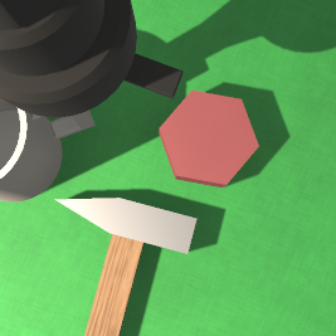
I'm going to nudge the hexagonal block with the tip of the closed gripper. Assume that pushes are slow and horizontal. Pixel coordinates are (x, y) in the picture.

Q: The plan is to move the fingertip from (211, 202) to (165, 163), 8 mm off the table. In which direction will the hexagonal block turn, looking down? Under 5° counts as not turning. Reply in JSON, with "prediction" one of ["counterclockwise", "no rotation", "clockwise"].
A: {"prediction": "clockwise"}
